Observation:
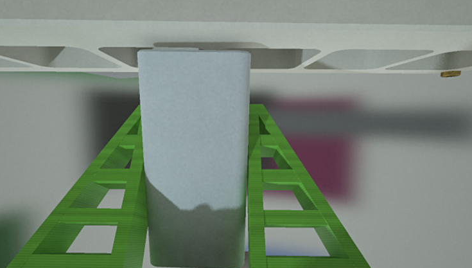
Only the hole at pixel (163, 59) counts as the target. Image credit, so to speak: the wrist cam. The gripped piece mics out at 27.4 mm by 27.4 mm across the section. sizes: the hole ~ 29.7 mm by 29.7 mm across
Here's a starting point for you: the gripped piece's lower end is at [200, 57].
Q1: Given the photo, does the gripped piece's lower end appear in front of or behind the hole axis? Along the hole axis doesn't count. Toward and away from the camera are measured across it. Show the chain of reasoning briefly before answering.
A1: Leading end at [200, 57], hole at [163, 59]
Gap along the axis ≈ 1.6 mm
Pushed straight in, it lands at [200, 52]
Its miss has a component of 9.5 px toward the viewer
Scale that way ≈ 0.77 px/mm
Offset = 9.5 / 0.77 = 12.3 mm
Final answer: in front
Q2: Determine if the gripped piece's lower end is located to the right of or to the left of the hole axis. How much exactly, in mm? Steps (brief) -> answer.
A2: Leading end at [200, 57], hole at [163, 59]
Gap along the axis ≈ 1.6 mm
Pushed straight in, it lands at [200, 52]
Its miss has a component of 37.8 px to the right
Scale that way ≈ 3.32 px/mm
Offset = 37.8 / 3.32 = 11.4 mm
Final answer: right, 11.4 mm
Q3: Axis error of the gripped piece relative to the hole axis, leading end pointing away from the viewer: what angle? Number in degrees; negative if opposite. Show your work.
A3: Leading end at [200, 57]
50 mm back along its center line: [202, 216]
If it were straight, that would be at [203, 224]
The difference has a component of 6.9 px away from the viewer
At about 1.44 px/mm, that's 6.9 / 1.44 = 4.8 mm
Its back end leans asin(4.8 / 50) = 6° that way, so its leading end points toward the viewer
Final answer: -6
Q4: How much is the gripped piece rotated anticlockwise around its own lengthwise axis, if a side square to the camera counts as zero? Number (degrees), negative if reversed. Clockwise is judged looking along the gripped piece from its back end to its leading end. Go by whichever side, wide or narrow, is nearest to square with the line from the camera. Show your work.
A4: Across its leading end, its midline runs from [155, 57] to [246, 58]
Square to the camera, that would run from [153, 56] to [246, 59]
So it's rolled about 9° anticlockwise
Final answer: +9
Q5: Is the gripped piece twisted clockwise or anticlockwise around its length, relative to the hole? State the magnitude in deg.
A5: anticlockwise, 4°
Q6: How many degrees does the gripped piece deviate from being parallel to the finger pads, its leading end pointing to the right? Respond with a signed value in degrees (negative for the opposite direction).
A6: +1
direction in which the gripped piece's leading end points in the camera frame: [0.01, -0.98, -0.20]
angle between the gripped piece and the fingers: 36°
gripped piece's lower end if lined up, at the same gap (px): [163, 64]
